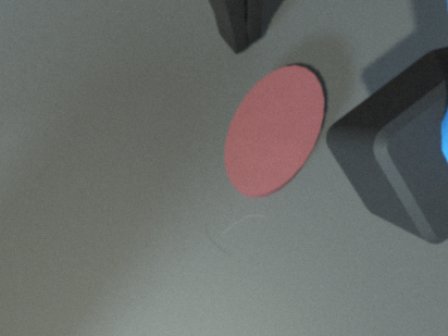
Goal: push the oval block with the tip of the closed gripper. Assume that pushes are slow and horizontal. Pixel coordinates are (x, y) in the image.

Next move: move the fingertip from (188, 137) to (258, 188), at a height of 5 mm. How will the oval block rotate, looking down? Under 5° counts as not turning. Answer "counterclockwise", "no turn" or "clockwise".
counterclockwise
